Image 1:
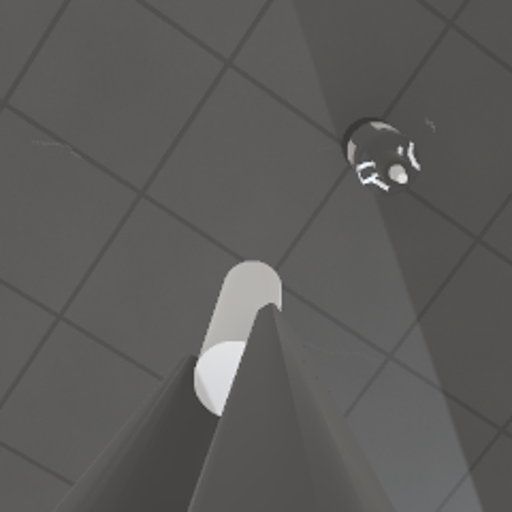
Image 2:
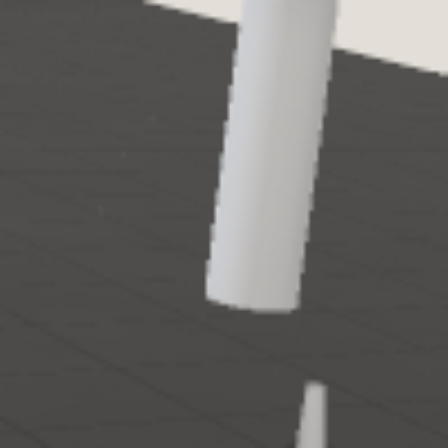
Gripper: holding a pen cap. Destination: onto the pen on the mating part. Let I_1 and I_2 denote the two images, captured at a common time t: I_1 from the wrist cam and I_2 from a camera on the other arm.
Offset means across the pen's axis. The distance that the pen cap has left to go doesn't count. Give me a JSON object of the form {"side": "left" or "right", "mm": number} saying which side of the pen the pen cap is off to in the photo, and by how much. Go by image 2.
{"side": "left", "mm": 8.2}
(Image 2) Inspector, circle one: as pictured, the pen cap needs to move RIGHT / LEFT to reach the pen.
Right
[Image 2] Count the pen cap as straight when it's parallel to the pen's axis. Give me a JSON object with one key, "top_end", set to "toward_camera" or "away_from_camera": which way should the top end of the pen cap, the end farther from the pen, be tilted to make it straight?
{"top_end": "toward_camera"}
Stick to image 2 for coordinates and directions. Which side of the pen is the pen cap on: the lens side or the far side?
the far side
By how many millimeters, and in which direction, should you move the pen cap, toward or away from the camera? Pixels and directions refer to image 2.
34.9 mm toward the camera
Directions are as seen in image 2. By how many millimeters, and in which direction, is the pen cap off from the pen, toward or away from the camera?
34.9 mm away from the camera
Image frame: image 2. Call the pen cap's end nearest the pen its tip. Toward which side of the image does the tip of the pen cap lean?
Left
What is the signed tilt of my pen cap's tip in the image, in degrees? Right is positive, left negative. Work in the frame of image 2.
-3.3°
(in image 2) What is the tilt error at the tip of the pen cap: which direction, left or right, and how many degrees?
Left, 3.3°
